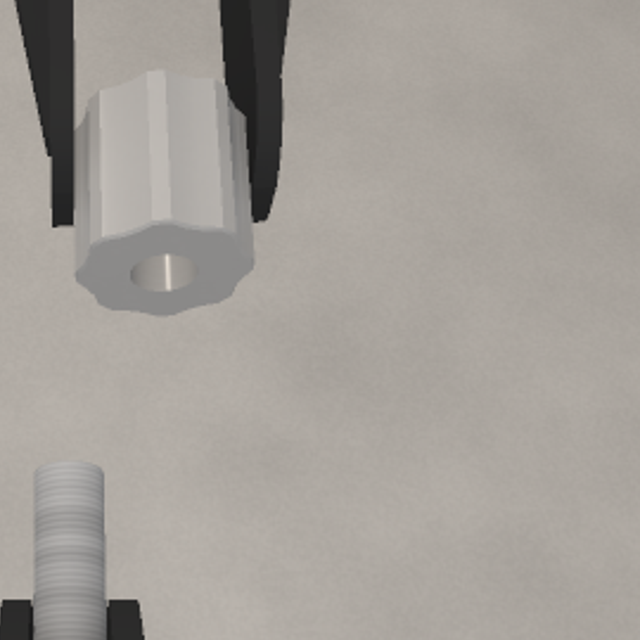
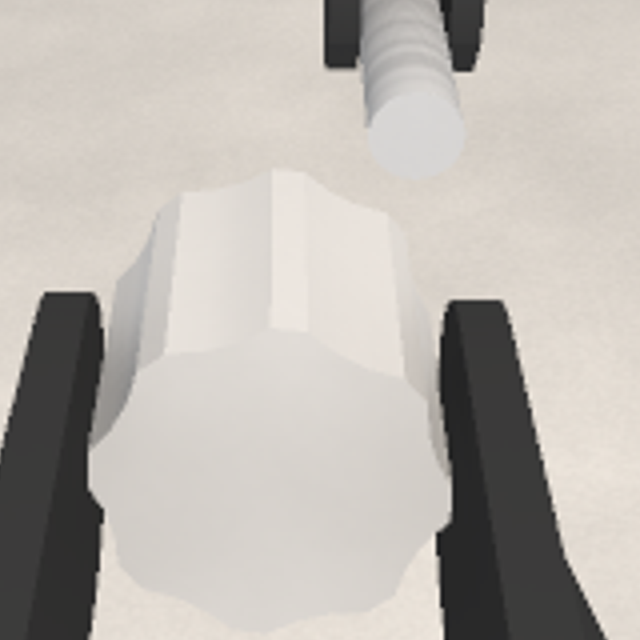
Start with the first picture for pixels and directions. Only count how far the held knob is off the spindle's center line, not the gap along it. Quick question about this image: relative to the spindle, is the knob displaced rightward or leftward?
It's displaced rightward.
